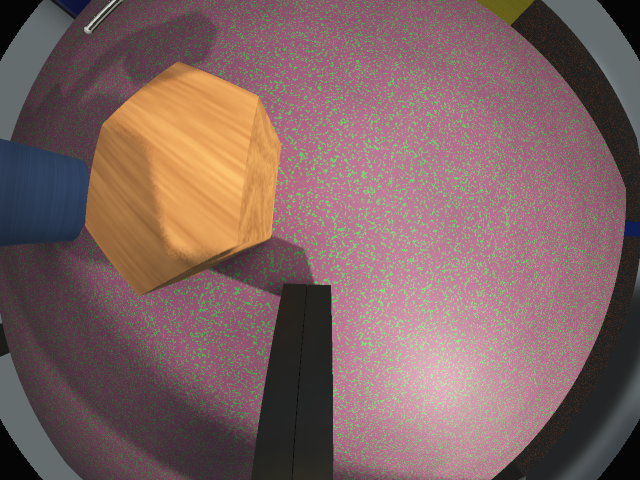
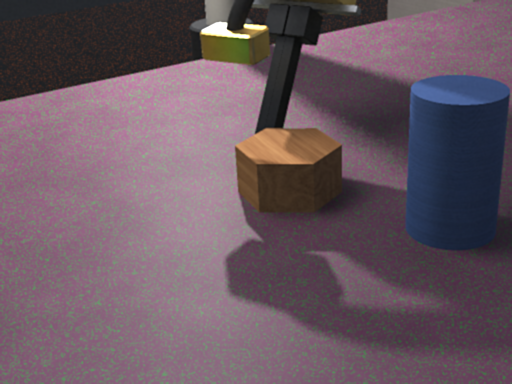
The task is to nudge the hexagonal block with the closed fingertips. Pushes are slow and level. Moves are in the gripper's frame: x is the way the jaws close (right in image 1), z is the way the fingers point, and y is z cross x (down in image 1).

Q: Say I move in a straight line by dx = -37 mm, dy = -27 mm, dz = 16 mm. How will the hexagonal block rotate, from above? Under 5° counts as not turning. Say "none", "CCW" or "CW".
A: none

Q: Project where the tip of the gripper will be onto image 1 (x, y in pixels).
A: (218, 214)

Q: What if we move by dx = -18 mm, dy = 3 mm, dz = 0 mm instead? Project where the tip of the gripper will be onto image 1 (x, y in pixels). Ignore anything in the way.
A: (264, 299)

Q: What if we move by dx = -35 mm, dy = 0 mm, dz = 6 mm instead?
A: (227, 281)
